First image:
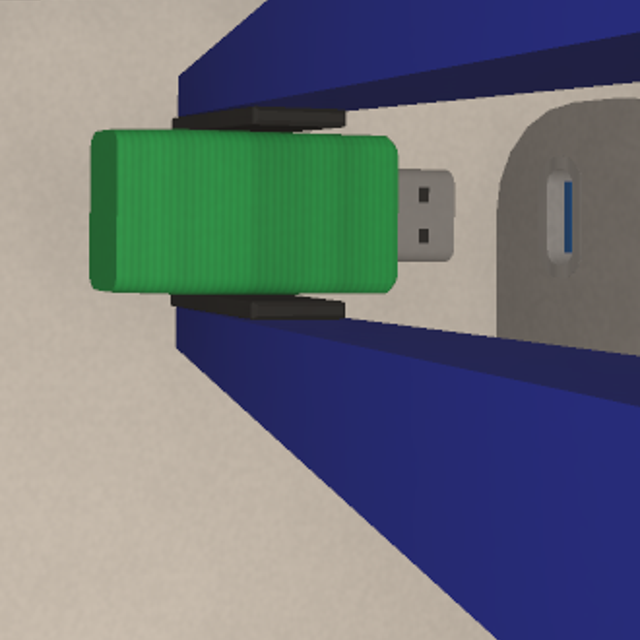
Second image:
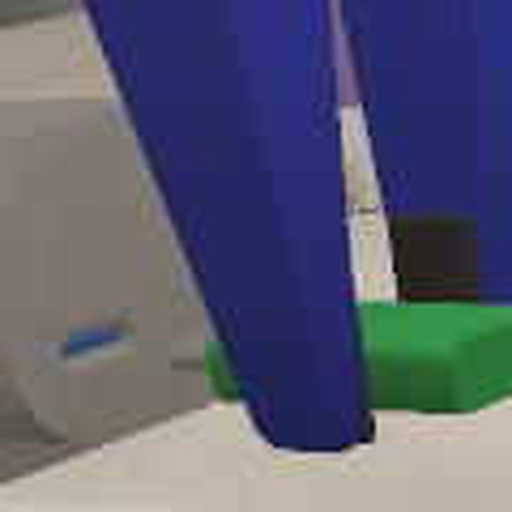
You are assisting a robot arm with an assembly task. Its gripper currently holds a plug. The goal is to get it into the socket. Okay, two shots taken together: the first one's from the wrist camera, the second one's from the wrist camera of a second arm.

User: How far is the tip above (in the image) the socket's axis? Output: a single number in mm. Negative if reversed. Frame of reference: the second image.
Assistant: 0.2
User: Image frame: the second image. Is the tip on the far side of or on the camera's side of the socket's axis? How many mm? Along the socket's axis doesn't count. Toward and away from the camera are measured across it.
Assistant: camera's side, 0.1 mm
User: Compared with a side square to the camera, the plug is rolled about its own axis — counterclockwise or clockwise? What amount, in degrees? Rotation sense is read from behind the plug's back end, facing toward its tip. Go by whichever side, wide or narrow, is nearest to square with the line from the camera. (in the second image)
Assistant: counterclockwise, 16 degrees
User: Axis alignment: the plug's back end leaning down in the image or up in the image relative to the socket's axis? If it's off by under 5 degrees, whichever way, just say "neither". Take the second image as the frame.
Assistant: neither
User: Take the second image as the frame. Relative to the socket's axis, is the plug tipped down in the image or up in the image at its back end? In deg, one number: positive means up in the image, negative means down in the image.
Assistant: 0
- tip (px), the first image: (447, 215)
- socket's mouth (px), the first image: (559, 217)
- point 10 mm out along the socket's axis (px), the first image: (467, 215)
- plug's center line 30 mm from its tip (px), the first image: (140, 211)
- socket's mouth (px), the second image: (98, 345)
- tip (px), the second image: (200, 347)
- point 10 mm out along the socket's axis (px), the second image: (181, 348)
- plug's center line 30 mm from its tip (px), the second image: (474, 358)
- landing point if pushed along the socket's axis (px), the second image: (98, 342)
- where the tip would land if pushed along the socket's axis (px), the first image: (561, 217)
